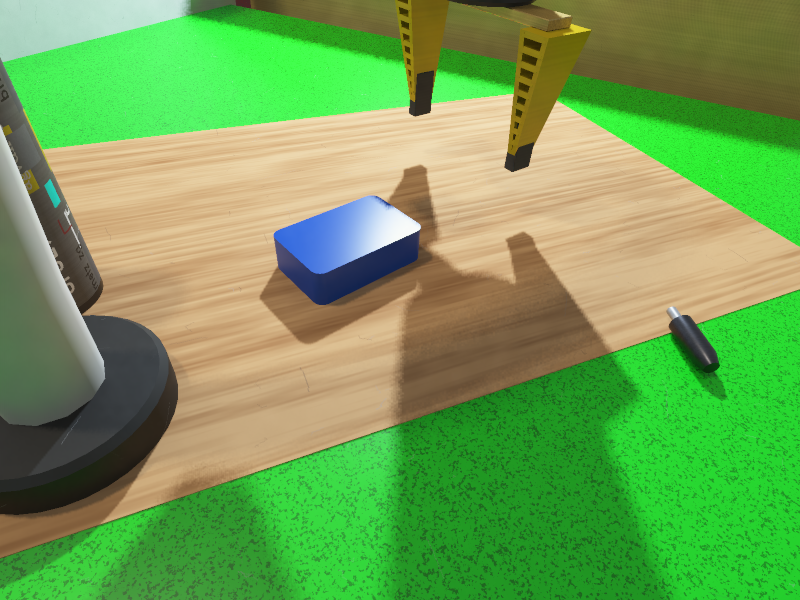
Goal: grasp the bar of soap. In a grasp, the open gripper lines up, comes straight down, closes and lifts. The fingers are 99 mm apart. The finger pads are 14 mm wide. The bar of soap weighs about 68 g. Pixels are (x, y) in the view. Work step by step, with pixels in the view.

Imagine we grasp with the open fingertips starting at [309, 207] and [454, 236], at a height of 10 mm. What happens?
Way in: clear.
The fingers overlap it by 12 mm from their tips.
They meet a corner or a slope.
That's too steep for friction to hold.
Answer: It slips out as the fingers close.
